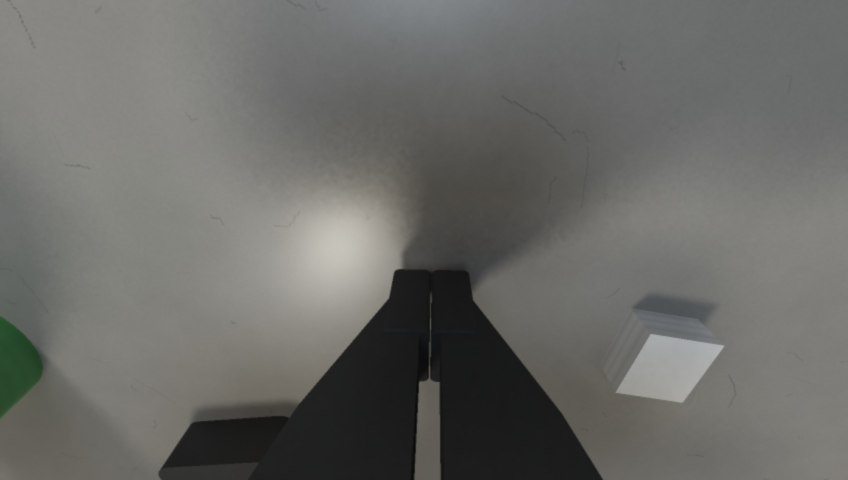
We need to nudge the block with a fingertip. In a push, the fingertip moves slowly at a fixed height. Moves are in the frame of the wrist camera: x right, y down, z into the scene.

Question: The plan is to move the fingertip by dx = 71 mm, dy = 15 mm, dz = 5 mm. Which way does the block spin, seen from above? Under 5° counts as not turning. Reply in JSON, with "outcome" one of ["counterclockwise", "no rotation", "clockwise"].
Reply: {"outcome": "clockwise"}

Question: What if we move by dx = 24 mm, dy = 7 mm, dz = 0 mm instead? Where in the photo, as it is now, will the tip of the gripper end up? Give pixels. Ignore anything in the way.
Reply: [515, 317]

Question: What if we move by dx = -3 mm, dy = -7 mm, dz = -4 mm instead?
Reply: [421, 269]

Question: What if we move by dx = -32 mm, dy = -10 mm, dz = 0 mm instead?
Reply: [320, 256]

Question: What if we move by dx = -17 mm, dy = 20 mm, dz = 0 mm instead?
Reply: [370, 361]
